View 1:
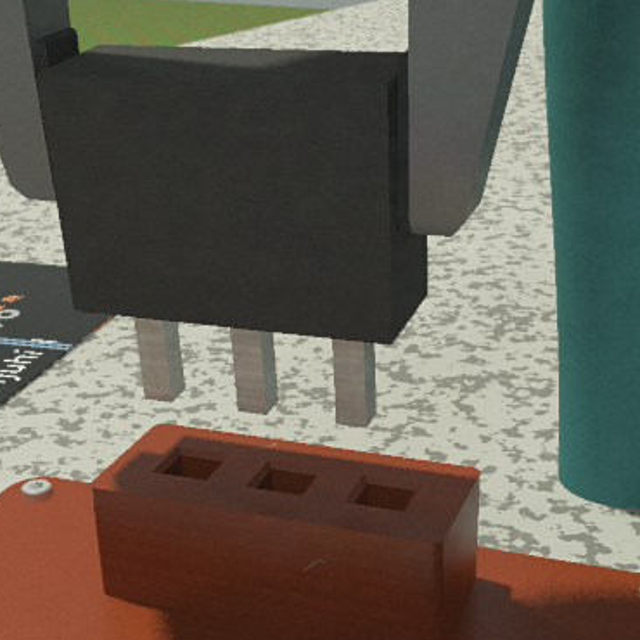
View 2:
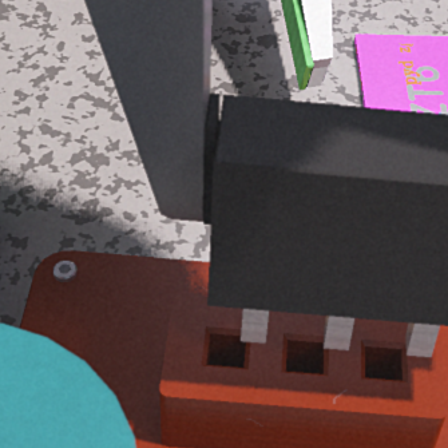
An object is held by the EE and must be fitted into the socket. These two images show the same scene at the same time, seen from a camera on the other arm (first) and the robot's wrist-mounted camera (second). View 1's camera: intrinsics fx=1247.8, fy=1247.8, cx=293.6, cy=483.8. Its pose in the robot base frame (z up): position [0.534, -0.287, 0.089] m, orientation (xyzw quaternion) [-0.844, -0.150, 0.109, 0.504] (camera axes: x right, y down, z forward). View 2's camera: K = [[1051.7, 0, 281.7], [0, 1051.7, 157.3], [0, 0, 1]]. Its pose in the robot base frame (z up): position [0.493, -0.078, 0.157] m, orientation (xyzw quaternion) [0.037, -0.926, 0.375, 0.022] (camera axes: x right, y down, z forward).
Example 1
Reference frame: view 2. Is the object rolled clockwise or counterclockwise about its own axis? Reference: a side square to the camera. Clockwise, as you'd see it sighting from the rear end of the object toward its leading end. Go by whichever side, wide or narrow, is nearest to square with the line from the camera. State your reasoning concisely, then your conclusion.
Across its leading end, its midline runs from (241,331) to (430,347)
Square to the camera, that would run from (243,321) to (430,357)
So it's rolled about 7° counterclockwise
Final answer: Counterclockwise

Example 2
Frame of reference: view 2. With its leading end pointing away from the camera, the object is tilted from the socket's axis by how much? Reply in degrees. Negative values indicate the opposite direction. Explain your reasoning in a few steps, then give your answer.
Leading end at (336,339)
30 mm back along its center line: (362,191)
If it were straight, that would be at (361,202)
The difference has a component of 11.5 px away from the camera
At about 5.87 px/mm, that's 11.5 / 5.87 = 2.0 mm
Its rear end leans asin(2.0 / 30) = 4° that way, so its leading end points towards the camera
Final answer: -4

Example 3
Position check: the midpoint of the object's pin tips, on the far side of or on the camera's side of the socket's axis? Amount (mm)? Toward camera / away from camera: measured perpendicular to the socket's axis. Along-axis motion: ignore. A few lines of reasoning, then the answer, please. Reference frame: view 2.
View 2: leading end at (336,339), socket at (305,354)
View 1: leading end at (258,406), socket at (285,477)
Let g be the gap along the axis, d the offset away from view 2's camera, and s the offset to the right in view 2
s ≈ 4.1 mm
In view 2 it looks 2.8 mm out along the axis: 0.56 g + 0.83 d - 0.02 s = 2.8
In view 1 it looks 8.4 mm out along the axis: 0.89 g - 0.4 d + 0.23 s = 8.4
Solving: g = 7.6 mm, d = -1.7 mm
Final answer: Camera's side, 1.7 mm

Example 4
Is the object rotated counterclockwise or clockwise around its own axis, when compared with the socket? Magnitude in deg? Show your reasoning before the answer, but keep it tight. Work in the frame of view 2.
Across its leading end, its midline runs from (241,331) to (430,347)
Matched to the socket, that would run from (241,331) to (430,347)
So it's rolled about 0°
Final answer: 0°

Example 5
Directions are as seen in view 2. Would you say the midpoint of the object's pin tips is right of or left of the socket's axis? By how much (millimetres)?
Right, 4.1 mm

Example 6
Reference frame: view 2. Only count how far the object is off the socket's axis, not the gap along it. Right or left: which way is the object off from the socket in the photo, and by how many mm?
Right, 4.1 mm
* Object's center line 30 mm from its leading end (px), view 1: (236,149)
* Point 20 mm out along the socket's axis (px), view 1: (278,314)
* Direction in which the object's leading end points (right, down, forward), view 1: [0.06, 0.85, 0.52]
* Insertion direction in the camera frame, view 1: [0.03, 0.88, 0.47]
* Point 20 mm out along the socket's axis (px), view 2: (317,273)
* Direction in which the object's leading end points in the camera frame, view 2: [-0.08, 0.74, 0.67]
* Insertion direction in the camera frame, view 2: [-0.07, 0.69, 0.72]
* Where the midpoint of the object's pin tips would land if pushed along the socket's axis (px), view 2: (330,368)
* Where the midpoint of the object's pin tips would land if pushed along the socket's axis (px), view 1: (261,464)
